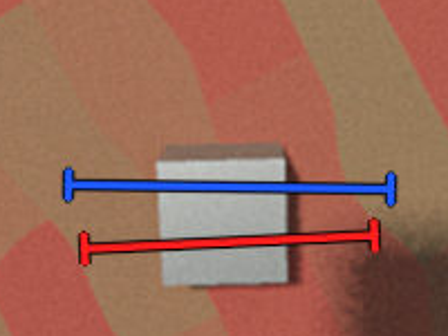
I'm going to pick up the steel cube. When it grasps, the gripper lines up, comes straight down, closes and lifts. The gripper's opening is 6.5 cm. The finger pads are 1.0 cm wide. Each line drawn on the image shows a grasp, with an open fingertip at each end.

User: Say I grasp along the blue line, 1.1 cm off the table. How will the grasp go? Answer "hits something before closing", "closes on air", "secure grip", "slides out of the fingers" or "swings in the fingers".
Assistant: secure grip
